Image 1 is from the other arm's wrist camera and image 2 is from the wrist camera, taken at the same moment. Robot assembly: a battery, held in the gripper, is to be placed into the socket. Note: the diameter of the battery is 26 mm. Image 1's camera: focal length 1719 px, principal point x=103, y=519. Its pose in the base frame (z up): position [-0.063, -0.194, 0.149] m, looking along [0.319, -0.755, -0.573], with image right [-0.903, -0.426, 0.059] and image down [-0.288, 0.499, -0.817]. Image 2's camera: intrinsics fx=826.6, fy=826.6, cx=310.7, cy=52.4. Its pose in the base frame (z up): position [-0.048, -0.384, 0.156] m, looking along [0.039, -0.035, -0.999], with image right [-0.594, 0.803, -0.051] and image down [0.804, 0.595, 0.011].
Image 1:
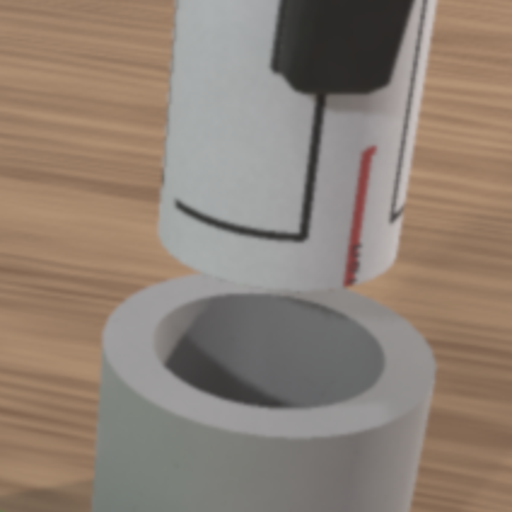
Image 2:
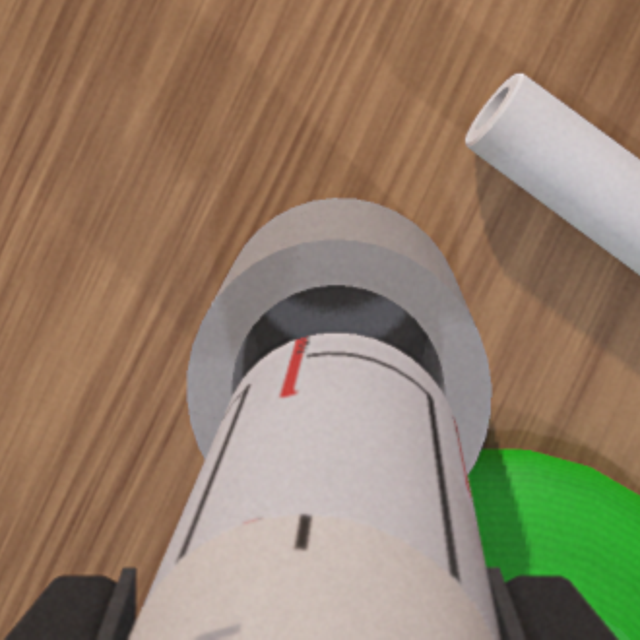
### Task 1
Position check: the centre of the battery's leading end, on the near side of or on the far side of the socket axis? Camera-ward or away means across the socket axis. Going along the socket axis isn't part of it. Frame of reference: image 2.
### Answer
Far side
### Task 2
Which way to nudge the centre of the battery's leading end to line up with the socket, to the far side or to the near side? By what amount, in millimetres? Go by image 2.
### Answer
Near side, 0.8 mm
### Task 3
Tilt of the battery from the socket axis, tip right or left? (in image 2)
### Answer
Right
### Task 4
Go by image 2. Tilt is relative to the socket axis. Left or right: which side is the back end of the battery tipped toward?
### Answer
Left
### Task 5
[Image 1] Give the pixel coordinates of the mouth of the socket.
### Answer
x=268, y=347
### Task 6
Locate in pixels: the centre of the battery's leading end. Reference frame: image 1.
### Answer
x=276, y=241
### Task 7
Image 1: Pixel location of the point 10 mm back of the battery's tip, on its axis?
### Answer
x=286, y=154
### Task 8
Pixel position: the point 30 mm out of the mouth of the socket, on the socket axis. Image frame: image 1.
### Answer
x=301, y=94
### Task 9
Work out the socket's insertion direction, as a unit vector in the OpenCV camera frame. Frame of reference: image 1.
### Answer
[-0.06, 0.82, 0.57]
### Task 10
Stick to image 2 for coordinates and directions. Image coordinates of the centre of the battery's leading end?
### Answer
x=339, y=451
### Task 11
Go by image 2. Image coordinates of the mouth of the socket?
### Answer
x=337, y=391
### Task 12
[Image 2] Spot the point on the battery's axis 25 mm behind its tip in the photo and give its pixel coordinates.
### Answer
x=323, y=608
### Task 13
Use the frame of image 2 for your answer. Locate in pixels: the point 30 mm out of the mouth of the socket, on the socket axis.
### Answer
x=331, y=534
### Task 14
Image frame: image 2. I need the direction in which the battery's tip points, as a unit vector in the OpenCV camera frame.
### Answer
[0.08, -0.01, 1.00]
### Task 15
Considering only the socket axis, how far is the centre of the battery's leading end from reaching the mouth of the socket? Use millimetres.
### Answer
13.5 mm
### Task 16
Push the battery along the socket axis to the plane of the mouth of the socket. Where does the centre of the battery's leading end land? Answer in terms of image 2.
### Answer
x=341, y=398
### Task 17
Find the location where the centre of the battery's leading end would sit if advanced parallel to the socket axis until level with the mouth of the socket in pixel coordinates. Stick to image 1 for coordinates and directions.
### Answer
x=262, y=350
